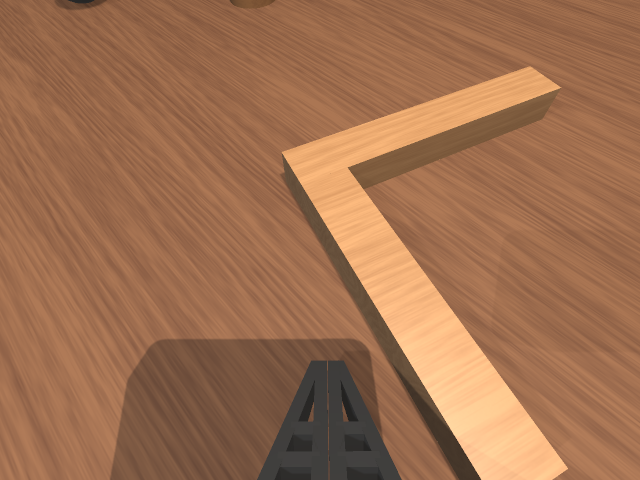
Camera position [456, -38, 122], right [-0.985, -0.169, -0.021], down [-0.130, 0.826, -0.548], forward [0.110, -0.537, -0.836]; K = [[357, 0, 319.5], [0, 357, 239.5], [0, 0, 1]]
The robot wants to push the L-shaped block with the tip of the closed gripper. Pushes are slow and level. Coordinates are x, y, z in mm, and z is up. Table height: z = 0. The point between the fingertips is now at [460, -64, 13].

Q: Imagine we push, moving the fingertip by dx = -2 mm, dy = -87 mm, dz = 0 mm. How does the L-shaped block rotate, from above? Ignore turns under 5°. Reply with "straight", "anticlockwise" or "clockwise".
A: clockwise
